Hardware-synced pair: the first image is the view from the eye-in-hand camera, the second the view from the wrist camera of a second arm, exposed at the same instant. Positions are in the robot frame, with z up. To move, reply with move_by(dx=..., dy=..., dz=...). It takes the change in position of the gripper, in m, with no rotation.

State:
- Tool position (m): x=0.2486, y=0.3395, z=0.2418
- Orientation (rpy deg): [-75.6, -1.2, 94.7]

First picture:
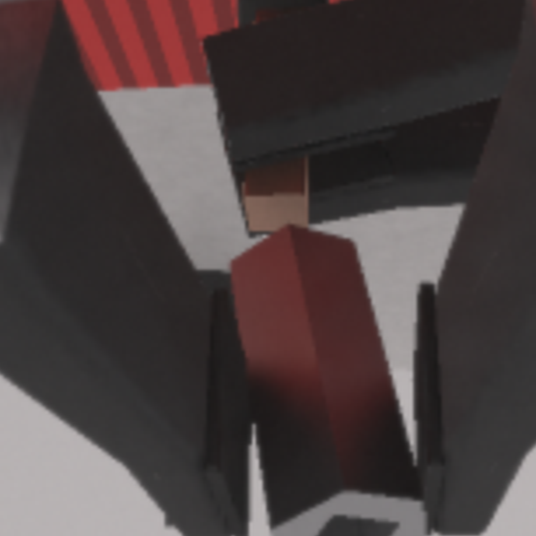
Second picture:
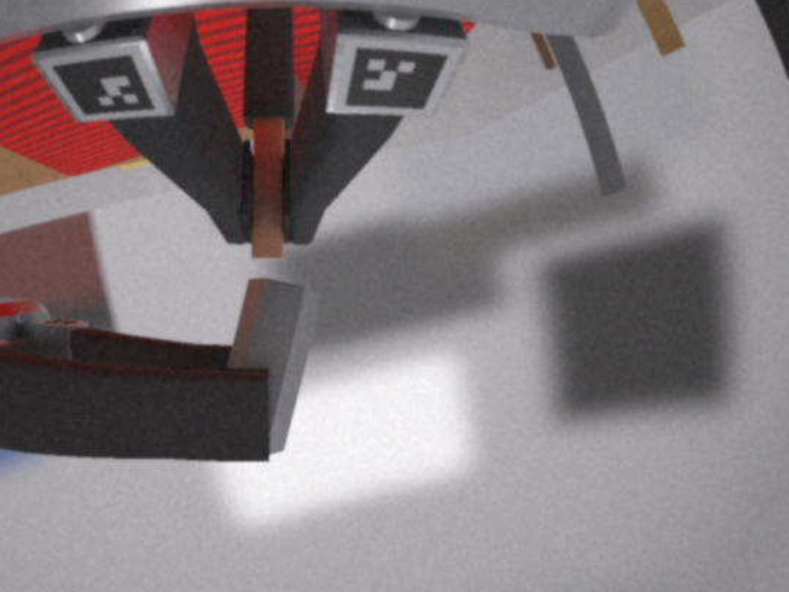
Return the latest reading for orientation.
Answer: [-75.6, -1.2, 94.7]
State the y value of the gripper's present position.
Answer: 0.3395
